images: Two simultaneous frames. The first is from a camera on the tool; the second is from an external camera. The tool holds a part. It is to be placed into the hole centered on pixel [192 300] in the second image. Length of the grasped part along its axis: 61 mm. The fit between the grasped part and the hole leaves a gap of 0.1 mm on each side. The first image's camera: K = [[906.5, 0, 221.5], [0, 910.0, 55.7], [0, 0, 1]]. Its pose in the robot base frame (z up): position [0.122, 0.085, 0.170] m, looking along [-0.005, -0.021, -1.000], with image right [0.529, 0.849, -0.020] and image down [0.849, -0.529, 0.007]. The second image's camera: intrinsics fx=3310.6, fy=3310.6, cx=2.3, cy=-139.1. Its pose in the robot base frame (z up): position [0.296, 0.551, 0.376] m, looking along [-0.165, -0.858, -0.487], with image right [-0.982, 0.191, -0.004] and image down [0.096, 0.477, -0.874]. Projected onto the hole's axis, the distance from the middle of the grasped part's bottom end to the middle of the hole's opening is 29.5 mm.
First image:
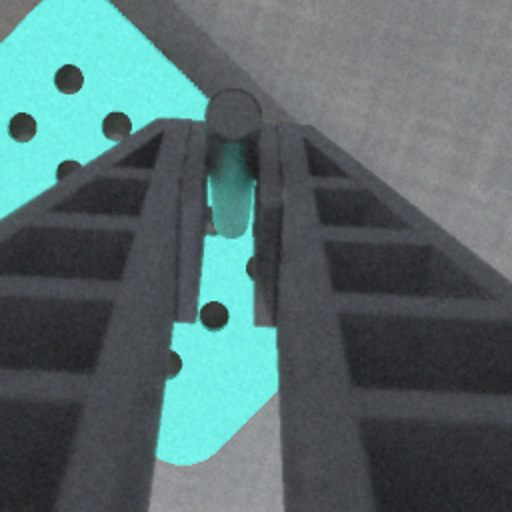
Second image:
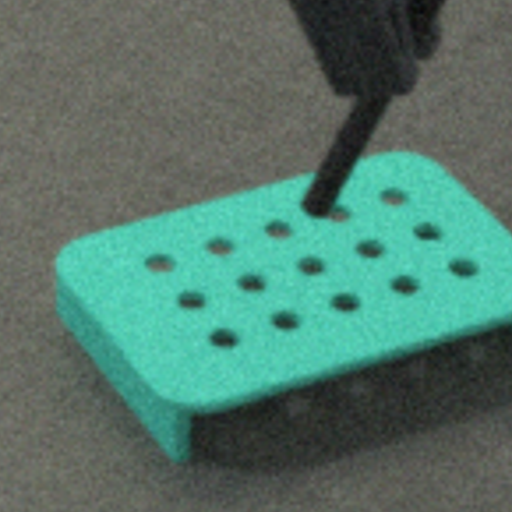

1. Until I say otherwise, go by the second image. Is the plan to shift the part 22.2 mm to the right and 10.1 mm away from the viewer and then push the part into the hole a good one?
Not yet. That move goes the wrong way. Swing the part's tail end 20° to the left and 7° away from the viewer, pivoting on its tip. Shift the part 22.2 mm to the left and 10.1 mm away from the viewer. Then push it straight in.
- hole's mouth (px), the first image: (214, 316)
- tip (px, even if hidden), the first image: (231, 221)
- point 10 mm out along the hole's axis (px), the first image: (212, 332)
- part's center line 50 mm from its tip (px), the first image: (232, 143)
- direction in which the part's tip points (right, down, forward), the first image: [0.01, 0.34, 0.94]
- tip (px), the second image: (314, 209)
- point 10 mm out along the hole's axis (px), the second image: (193, 257)
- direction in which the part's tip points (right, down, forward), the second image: [-0.32, 0.75, 0.58]
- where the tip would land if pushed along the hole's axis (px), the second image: (307, 338)
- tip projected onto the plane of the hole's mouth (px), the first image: (232, 193)
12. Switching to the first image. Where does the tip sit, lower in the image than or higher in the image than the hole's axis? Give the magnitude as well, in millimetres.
higher, 24.1 mm
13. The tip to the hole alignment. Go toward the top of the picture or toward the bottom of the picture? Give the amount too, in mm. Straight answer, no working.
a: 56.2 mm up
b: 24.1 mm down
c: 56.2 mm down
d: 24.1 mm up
b
